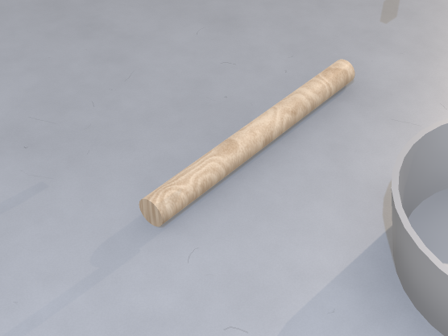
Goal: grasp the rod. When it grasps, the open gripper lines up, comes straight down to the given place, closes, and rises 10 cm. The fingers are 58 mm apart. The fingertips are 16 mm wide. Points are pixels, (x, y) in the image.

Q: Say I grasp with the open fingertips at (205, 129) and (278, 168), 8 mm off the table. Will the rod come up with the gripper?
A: Yes.
